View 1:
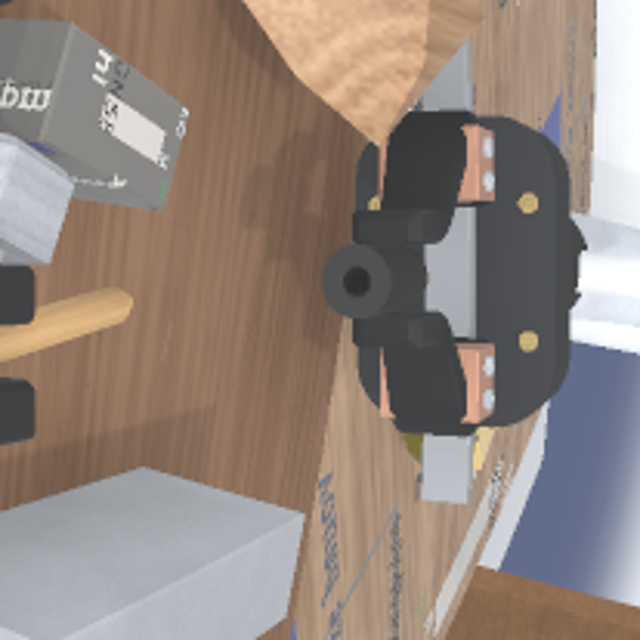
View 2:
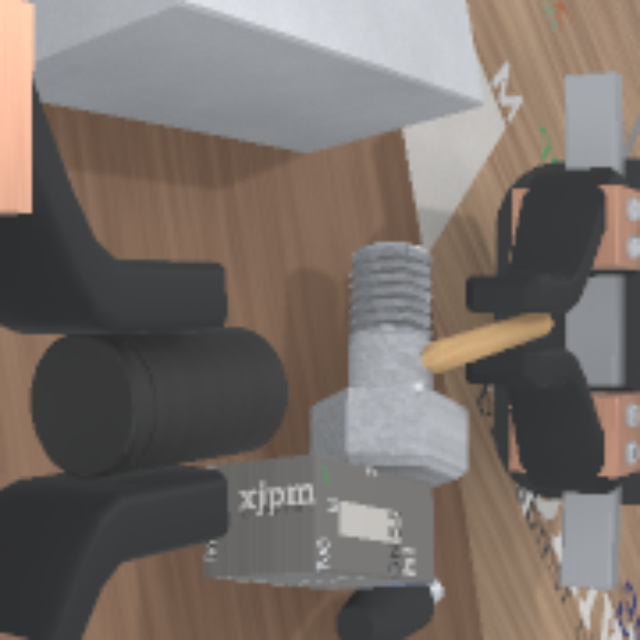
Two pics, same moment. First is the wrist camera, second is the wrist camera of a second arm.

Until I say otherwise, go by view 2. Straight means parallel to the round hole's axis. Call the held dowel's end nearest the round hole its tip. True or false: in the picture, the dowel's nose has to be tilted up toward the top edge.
True
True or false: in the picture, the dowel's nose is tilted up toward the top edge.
False
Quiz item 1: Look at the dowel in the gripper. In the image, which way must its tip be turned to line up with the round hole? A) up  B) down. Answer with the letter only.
A
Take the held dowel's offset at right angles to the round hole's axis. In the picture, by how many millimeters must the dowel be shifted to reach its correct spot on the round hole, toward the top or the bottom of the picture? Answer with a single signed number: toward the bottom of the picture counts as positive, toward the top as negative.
+1.5 mm
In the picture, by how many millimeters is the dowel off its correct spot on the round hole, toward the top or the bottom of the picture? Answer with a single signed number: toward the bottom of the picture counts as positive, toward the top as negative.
-1.5 mm
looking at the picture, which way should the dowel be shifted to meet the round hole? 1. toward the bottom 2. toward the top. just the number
1
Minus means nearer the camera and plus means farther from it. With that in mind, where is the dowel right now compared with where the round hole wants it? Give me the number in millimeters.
+10.5 mm
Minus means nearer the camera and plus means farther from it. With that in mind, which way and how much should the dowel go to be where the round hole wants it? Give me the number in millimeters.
-10.5 mm
